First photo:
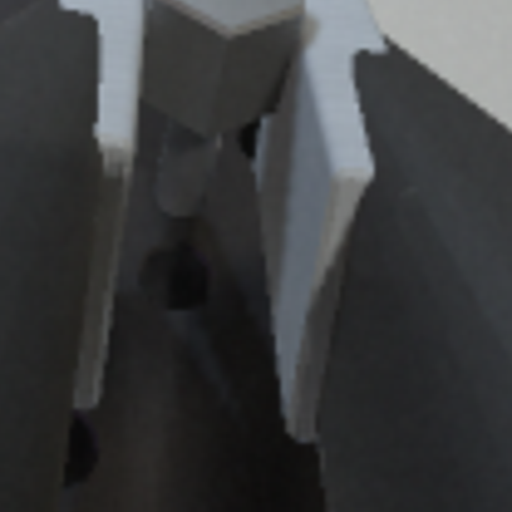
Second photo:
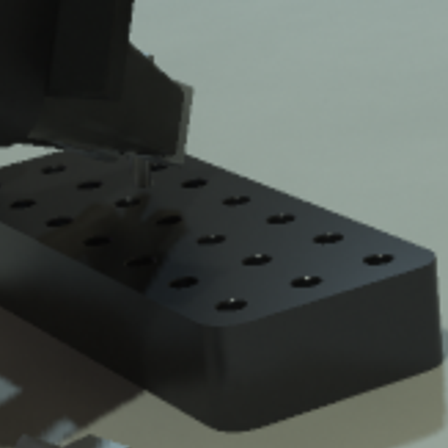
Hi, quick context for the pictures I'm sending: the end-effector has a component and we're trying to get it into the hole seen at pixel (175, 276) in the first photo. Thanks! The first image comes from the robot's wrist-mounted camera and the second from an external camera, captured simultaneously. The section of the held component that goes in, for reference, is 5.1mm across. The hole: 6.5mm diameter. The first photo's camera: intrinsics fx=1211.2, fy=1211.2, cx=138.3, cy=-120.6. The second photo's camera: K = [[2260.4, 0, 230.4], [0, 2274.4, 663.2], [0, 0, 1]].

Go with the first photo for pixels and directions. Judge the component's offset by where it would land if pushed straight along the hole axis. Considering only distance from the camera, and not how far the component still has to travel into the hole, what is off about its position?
It is too far from the camera

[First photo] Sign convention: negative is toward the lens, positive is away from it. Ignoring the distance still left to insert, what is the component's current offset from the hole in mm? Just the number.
7.3

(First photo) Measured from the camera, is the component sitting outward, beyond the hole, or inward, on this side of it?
Outward
